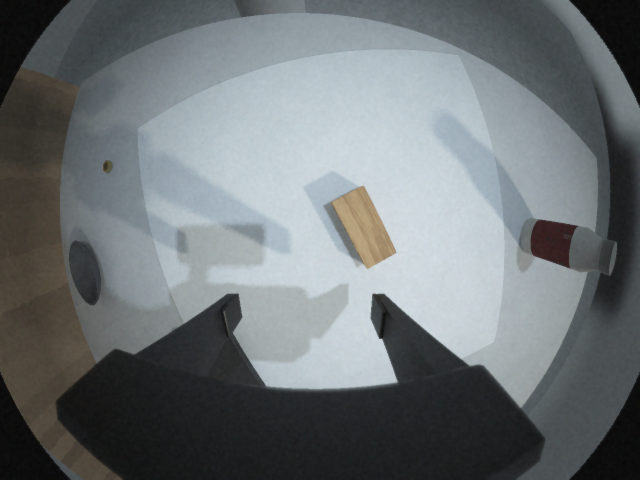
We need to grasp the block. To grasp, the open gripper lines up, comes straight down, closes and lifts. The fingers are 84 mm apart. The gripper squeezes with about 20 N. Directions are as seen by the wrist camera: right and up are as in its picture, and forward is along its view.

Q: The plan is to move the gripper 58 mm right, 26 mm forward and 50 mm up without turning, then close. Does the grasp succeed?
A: Yes.

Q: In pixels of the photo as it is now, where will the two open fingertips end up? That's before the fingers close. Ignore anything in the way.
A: (329, 230) and (433, 229)

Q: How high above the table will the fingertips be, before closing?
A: 13 mm

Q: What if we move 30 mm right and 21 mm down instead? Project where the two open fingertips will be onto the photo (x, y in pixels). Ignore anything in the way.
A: (287, 337) and (411, 331)

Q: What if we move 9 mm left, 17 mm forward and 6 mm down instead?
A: (238, 306) and (353, 307)
